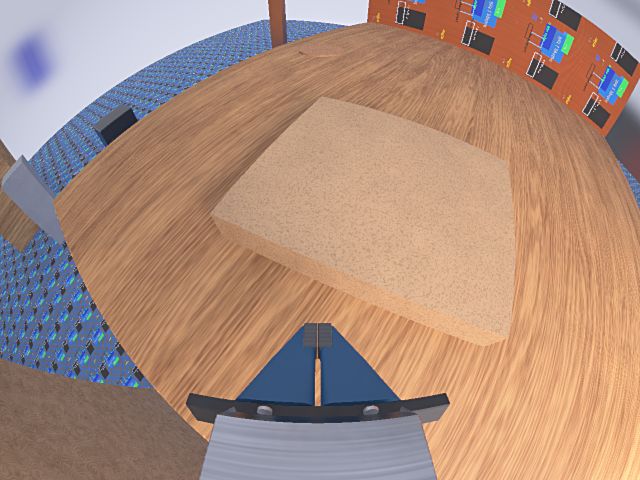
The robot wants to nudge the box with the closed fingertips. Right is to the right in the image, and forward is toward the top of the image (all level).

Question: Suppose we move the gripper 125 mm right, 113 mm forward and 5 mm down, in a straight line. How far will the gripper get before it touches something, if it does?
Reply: About 30 mm
